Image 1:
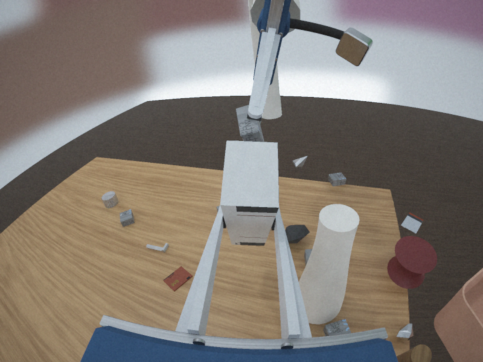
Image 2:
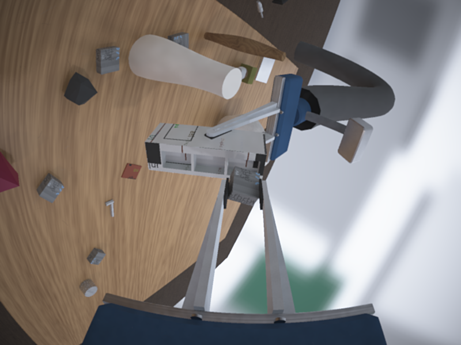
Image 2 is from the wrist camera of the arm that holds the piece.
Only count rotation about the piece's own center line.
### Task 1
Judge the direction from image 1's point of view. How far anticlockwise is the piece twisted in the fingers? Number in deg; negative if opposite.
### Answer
21
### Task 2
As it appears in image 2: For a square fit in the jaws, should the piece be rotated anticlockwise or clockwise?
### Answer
Anticlockwise
